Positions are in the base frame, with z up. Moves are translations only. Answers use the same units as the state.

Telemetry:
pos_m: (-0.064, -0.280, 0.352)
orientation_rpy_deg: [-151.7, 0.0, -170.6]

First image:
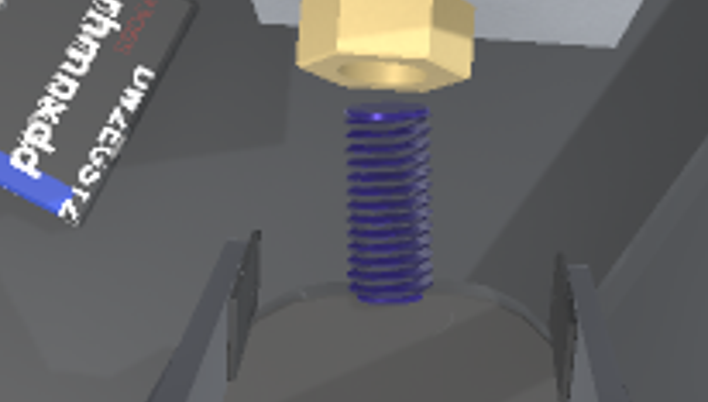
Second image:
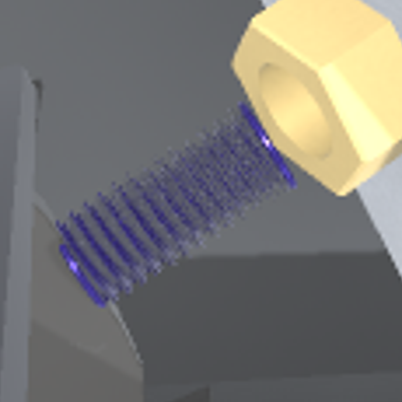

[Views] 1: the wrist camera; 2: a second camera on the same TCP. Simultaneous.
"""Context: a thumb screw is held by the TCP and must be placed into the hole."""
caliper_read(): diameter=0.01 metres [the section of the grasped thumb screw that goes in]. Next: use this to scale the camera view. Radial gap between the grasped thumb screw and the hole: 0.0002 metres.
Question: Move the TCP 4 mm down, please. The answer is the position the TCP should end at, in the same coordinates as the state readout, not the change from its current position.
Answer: (-0.064, -0.280, 0.348)
